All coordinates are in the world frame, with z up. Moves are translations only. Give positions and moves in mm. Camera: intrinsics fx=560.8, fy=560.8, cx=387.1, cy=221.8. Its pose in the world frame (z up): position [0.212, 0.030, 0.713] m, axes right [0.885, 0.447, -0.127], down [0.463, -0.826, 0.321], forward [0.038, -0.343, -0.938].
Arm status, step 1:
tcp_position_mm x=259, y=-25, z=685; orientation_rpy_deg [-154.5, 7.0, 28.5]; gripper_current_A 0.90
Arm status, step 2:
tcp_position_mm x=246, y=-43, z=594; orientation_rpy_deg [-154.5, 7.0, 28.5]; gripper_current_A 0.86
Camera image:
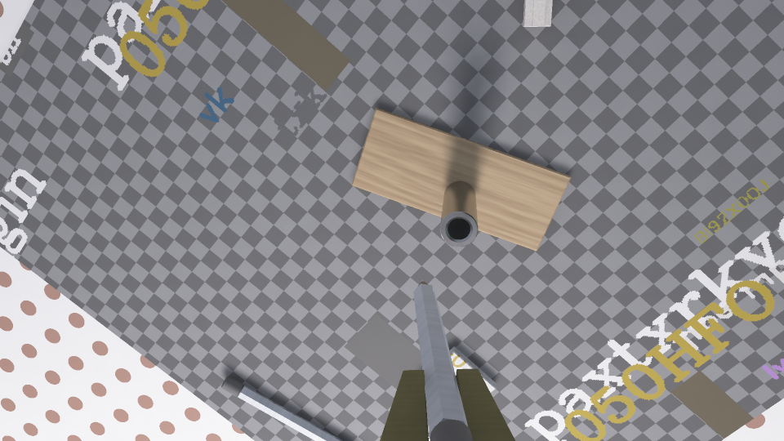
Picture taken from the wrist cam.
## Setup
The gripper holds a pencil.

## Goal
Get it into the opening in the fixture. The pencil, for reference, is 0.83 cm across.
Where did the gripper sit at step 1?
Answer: x=259, y=-25, z=685
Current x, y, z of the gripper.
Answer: x=246, y=-43, z=594
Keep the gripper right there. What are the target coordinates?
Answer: x=246, y=-43, z=594
